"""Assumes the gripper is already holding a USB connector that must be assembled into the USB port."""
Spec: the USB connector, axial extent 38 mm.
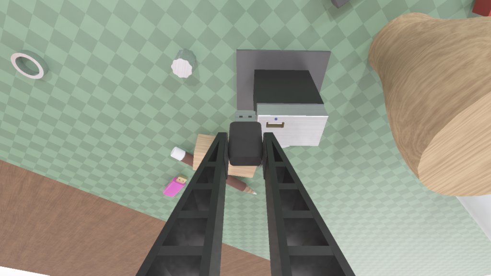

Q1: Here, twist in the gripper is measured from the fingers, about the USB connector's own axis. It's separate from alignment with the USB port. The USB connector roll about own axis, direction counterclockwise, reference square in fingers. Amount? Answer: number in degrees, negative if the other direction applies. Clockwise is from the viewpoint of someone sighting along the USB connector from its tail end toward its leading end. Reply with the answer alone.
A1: 0

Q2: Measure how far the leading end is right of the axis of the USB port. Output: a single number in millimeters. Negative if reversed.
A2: -18.6

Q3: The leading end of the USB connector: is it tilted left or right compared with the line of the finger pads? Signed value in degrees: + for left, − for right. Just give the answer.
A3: 0

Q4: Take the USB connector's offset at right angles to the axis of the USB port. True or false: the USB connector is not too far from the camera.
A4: True

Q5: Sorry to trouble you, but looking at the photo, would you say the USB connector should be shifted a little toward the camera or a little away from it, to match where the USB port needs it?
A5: away

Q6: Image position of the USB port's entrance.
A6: [275, 124]

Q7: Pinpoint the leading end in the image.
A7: [245, 113]

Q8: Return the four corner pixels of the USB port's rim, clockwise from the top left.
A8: [266, 121], [284, 122], [283, 127], [265, 127]

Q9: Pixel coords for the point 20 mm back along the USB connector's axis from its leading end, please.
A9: [245, 135]

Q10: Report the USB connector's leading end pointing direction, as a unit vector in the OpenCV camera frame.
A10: [0.00, -0.68, 0.73]

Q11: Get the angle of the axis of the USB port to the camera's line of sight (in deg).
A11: 40

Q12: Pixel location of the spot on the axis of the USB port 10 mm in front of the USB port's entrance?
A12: [276, 134]

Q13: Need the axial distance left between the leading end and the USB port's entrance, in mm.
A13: 11.5

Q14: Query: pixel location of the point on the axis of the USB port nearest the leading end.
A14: [276, 135]

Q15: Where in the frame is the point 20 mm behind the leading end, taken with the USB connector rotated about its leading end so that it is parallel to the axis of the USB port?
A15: [245, 135]
